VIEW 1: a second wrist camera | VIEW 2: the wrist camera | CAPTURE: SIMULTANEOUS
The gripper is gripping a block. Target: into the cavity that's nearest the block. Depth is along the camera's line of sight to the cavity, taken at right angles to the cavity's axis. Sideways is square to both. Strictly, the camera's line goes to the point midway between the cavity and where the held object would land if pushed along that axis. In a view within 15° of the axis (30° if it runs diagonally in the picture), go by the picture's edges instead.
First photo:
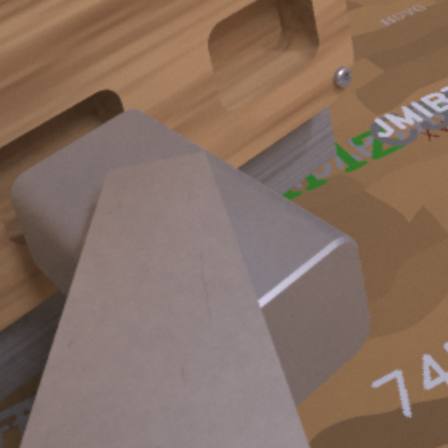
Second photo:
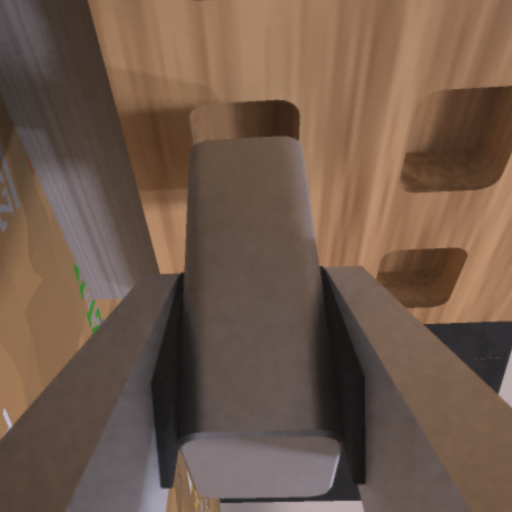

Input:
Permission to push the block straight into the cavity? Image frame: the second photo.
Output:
Yes. It's lined up and straight, so push it straight in.
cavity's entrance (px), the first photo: (66, 166)
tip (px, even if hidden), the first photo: (89, 186)
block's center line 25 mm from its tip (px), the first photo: (166, 247)
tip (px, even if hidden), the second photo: (247, 188)
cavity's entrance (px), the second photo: (245, 155)
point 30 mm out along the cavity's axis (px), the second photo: (251, 271)
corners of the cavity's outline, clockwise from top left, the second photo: (185, 105), (300, 98), (296, 198), (200, 203)
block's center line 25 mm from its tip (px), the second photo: (252, 292)
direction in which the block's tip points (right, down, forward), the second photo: [0.00, -0.74, 0.67]
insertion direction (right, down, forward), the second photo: [0.00, -0.74, 0.67]
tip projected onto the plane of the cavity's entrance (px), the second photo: (245, 155)
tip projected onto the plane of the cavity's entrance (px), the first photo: (65, 167)
